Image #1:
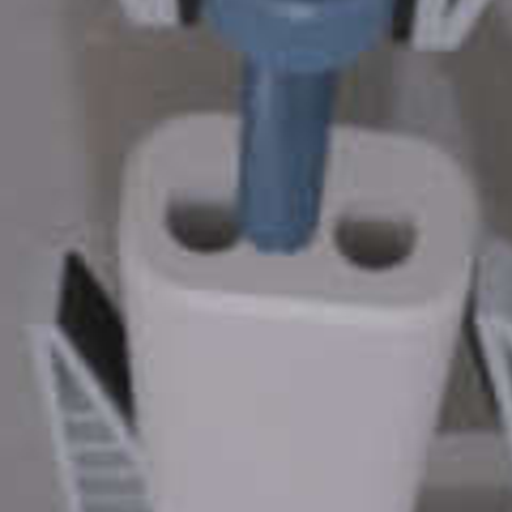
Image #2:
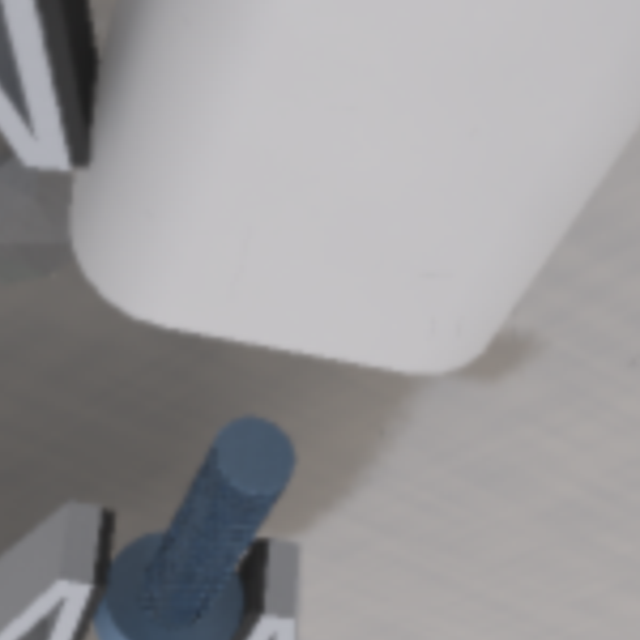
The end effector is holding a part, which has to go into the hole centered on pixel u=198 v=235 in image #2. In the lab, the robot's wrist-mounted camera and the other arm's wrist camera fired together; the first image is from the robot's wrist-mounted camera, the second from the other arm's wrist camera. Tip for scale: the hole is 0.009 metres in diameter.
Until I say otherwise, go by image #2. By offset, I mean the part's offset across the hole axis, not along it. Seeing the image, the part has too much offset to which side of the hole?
The right

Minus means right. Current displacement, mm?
-12 mm

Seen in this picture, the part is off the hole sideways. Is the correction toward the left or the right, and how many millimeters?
Toward the left, 12 mm

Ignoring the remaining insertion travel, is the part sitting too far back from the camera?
No.
